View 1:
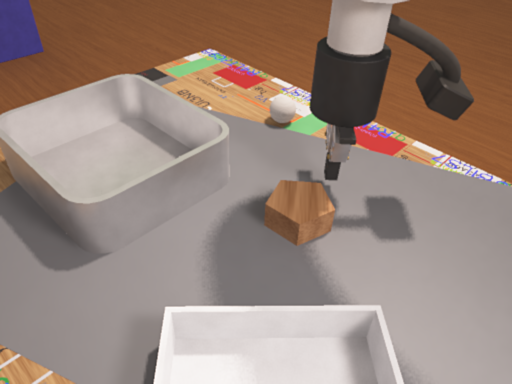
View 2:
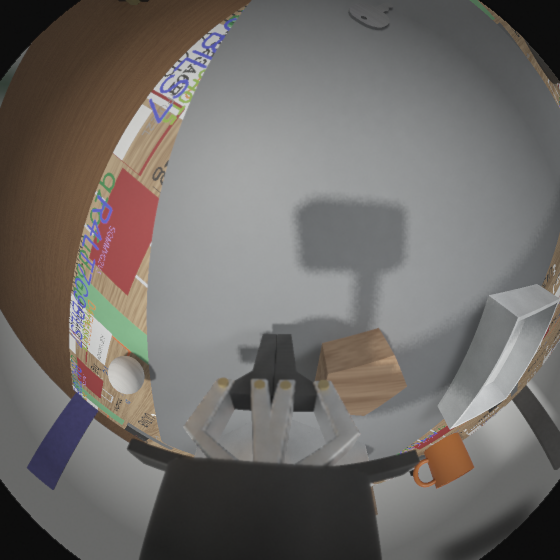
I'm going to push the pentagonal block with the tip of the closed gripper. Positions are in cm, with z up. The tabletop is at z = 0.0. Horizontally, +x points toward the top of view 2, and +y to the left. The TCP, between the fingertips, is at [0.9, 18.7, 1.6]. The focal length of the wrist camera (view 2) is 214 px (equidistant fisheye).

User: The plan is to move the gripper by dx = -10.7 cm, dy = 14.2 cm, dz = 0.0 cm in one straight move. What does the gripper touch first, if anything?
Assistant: Nothing

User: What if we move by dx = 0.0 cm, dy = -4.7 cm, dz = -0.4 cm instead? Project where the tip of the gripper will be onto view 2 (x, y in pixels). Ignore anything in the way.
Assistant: [357, 337]

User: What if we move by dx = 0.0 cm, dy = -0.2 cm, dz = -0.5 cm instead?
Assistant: [280, 336]

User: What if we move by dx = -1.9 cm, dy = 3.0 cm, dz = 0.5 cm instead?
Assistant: [228, 368]

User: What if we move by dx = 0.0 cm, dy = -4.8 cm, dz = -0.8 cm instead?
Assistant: [356, 333]

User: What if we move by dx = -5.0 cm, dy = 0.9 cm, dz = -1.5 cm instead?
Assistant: [266, 379]
